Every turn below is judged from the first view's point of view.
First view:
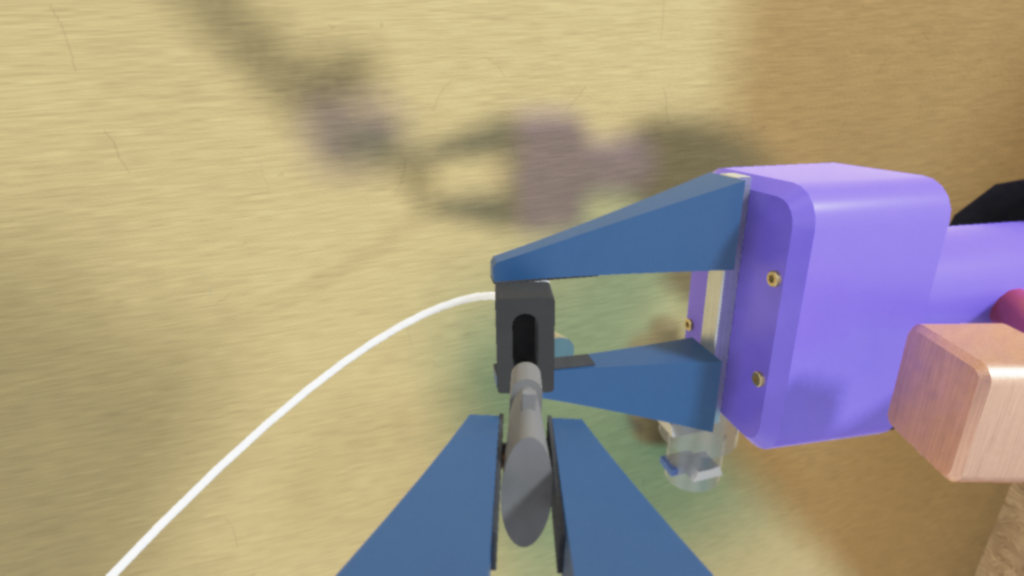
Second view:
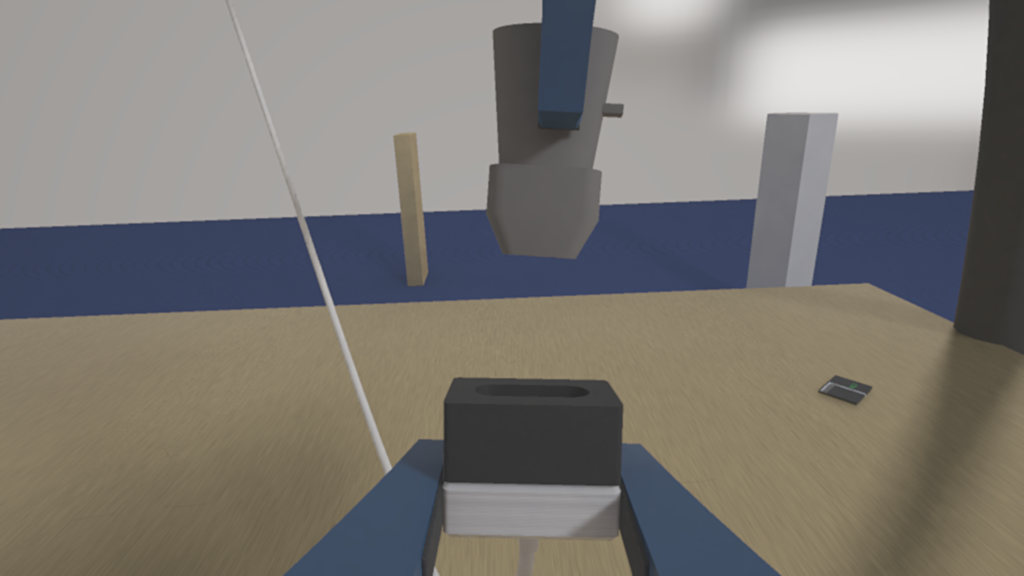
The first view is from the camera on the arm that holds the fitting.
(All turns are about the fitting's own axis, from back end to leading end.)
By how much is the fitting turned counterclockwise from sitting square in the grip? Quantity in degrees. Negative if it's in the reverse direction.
-1

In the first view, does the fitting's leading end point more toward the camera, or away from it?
away
